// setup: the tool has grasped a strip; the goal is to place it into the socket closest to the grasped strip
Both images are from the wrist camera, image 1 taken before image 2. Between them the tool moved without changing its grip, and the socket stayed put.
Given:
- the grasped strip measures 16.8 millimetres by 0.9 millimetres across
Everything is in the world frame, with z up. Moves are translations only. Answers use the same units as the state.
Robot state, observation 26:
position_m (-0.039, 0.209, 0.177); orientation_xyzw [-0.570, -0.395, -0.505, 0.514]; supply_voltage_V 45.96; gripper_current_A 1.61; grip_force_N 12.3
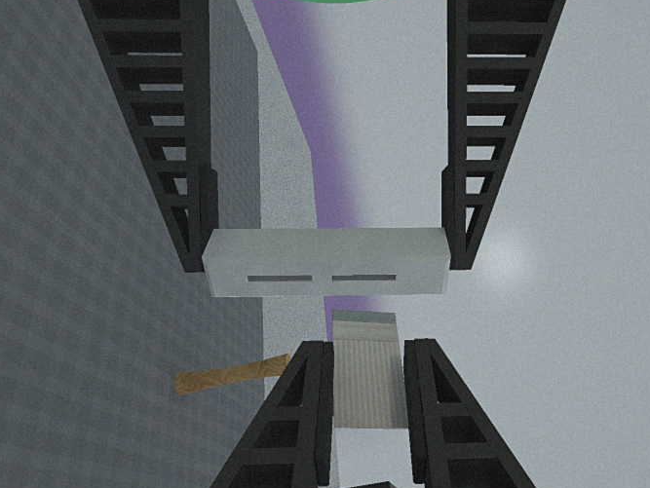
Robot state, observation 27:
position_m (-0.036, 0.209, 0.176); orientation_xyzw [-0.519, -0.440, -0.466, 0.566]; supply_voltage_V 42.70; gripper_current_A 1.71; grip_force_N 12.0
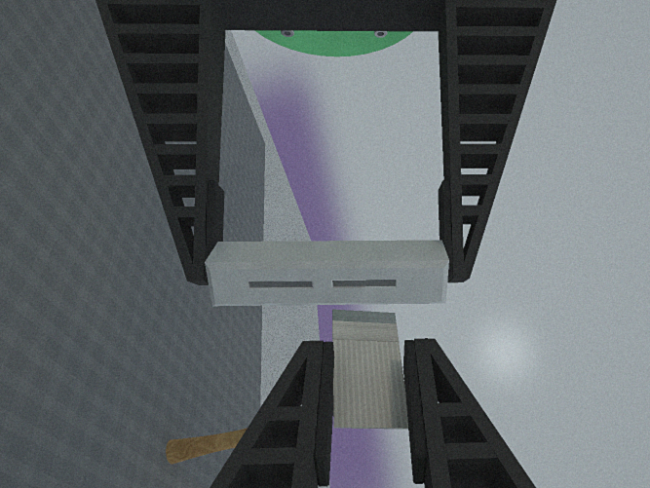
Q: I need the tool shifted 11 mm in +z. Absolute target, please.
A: (-0.036, 0.209, 0.187)
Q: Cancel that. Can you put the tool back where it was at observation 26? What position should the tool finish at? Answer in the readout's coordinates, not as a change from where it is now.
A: (-0.039, 0.209, 0.177)
